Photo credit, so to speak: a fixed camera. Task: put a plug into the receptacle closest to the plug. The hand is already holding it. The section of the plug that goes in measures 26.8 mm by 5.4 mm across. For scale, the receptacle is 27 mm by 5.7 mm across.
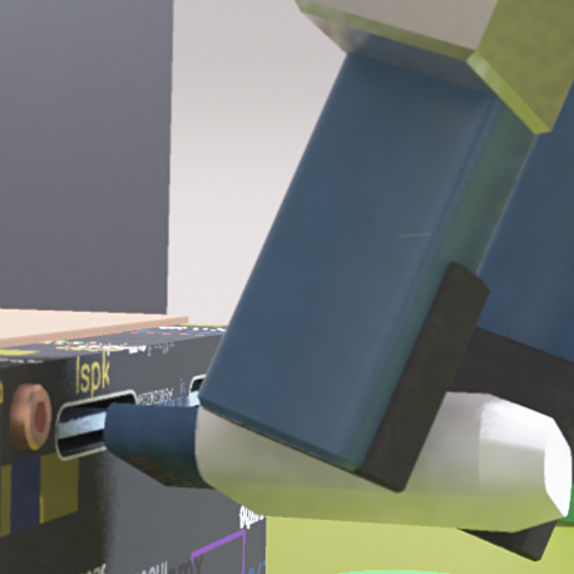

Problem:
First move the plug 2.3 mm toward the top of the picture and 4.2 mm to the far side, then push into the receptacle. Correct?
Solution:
Not yet. Roll the plug 16° counterclockwise, as seen from its back end. Then make that move, and slide it straight in.
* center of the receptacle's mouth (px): (98, 423)
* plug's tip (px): (139, 446)
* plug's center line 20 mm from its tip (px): (312, 455)
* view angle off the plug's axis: 72°
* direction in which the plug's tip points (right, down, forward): [-0.95, -0.03, 0.32]
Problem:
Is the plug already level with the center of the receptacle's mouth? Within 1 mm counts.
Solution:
no
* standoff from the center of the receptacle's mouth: 6.6 mm
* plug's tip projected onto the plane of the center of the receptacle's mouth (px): (84, 443)
